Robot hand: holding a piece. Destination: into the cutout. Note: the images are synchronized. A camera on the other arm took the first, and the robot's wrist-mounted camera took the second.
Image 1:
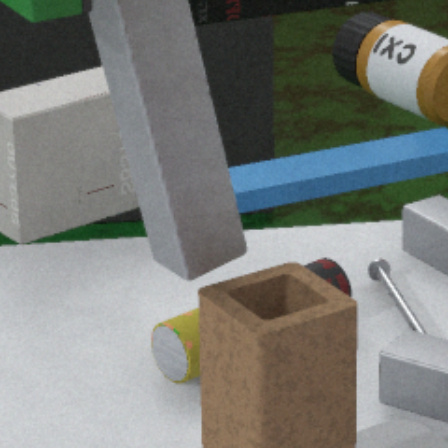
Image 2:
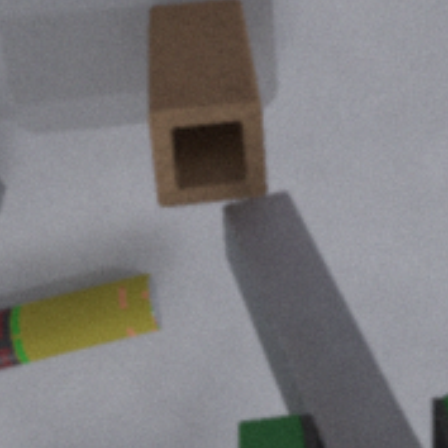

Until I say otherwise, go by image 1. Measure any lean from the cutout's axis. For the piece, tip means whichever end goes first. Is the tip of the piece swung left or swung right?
It's swung right.
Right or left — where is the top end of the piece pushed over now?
It is pushed over to the left.
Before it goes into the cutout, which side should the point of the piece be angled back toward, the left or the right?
It should be angled back toward the left.
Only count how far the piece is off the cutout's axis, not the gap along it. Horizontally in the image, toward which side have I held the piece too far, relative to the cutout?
The left.
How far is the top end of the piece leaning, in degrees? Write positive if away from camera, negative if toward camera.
-3°
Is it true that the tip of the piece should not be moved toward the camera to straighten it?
No
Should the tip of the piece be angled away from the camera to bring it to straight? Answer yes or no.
no
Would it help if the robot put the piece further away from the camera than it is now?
No
